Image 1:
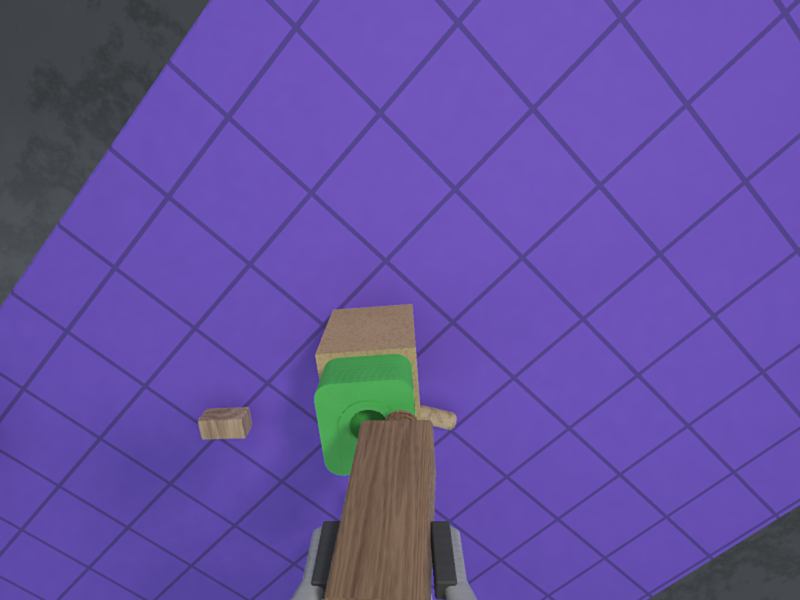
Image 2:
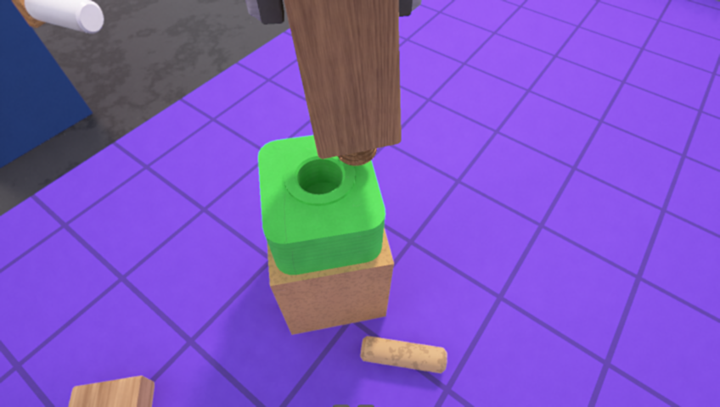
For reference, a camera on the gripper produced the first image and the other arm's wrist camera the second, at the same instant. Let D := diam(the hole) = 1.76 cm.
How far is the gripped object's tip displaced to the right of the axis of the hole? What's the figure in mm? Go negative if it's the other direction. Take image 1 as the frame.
15
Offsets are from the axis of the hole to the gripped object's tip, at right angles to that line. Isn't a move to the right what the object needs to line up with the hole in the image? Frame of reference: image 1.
No
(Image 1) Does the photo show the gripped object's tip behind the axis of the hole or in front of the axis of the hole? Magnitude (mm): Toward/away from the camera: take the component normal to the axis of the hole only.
In front, 7 mm
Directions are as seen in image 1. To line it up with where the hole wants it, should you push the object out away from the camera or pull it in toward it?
Push out
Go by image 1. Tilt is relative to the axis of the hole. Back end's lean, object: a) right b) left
b
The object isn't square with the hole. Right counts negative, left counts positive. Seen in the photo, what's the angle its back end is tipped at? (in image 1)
4.4°
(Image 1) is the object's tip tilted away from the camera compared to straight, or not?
no
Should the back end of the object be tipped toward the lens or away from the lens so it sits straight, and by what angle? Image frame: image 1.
Toward the lens, 2.5°
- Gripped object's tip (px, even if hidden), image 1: (401, 424)
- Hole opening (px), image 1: (368, 427)
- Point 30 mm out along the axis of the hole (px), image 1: (363, 475)
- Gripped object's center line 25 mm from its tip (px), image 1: (396, 465)
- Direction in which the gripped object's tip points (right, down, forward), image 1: [0.08, -0.38, 0.92]
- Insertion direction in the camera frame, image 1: [0.00, -0.34, 0.94]
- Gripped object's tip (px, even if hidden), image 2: (356, 150)
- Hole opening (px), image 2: (319, 174)
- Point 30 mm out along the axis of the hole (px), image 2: (312, 115)
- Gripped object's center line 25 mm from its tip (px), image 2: (350, 101)
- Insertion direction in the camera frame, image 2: [-0.01, 0.58, 0.81]
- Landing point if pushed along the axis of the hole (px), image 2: (357, 160)
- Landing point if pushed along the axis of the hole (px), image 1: (401, 416)
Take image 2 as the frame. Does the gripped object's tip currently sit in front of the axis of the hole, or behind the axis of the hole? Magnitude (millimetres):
Behind, 6 mm
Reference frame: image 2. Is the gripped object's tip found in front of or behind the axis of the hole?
Behind
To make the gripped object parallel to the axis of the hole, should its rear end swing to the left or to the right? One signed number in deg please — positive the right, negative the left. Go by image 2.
4.5
